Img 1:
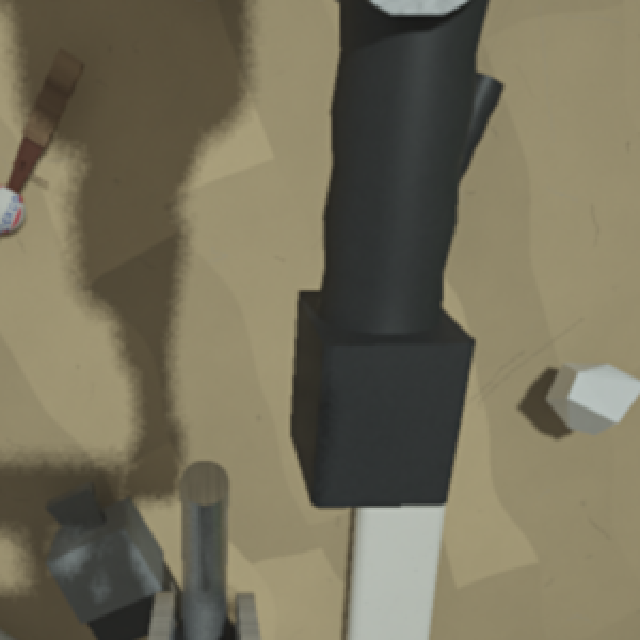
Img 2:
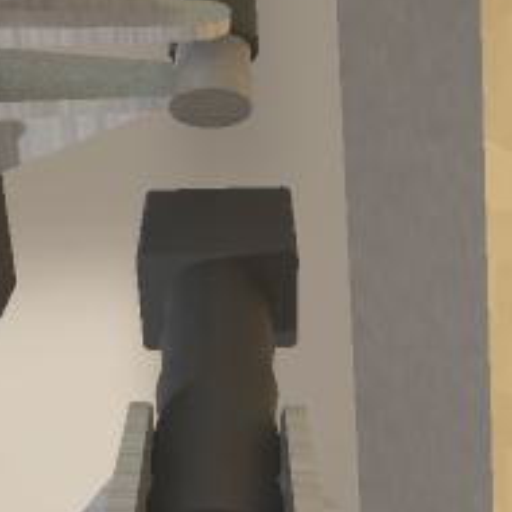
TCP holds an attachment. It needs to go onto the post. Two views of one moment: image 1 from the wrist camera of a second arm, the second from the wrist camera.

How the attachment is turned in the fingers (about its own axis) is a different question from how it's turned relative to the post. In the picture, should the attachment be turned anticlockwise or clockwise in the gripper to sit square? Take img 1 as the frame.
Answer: clockwise

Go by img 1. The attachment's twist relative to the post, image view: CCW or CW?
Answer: CCW

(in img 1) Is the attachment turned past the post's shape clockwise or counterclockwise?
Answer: counterclockwise

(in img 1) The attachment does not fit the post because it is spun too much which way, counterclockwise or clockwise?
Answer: counterclockwise

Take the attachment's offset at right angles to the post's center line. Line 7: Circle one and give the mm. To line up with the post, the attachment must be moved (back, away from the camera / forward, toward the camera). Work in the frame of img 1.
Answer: Forward, toward the camera, 3.9 mm

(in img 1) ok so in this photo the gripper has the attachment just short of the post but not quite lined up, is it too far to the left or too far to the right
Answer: too far to the right

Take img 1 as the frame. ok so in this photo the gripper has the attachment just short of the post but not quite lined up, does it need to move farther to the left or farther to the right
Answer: farther to the left

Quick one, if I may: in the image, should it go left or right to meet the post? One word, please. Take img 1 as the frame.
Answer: left
